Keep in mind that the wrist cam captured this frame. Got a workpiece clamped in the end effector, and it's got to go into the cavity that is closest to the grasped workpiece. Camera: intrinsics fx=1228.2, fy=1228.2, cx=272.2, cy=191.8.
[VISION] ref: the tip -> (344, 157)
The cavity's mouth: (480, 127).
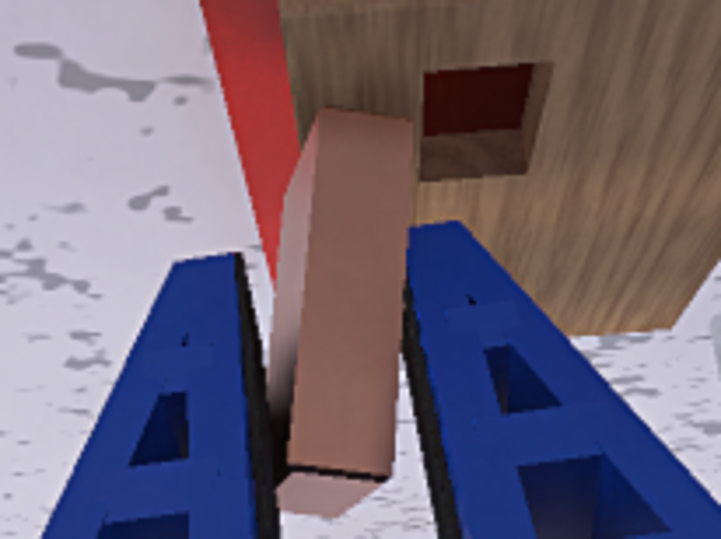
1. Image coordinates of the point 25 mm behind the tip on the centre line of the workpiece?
(317, 485)
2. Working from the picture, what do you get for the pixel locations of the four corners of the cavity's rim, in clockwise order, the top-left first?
(424, 72), (555, 60), (527, 173), (418, 182)
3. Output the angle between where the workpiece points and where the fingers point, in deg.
23°
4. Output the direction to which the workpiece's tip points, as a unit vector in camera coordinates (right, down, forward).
[0.10, -0.91, 0.40]
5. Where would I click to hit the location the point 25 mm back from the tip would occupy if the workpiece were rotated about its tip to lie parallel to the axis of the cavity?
(372, 485)
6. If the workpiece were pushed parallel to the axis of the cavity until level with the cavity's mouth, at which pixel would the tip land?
(342, 130)
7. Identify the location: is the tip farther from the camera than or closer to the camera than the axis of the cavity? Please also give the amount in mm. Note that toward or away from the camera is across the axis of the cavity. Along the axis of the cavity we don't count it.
closer, 2.2 mm
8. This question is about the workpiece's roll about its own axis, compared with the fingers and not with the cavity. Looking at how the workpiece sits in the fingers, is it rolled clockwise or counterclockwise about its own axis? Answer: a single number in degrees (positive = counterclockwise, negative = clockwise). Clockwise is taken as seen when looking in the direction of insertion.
-13
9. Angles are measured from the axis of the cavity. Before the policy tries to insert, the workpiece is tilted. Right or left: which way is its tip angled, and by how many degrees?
Right, 8 degrees
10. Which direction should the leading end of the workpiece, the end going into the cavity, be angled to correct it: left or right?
left
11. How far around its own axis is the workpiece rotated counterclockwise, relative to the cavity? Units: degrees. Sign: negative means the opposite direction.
-13
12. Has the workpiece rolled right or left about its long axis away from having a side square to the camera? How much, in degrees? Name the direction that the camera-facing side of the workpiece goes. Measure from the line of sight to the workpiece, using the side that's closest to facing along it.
right, 9°
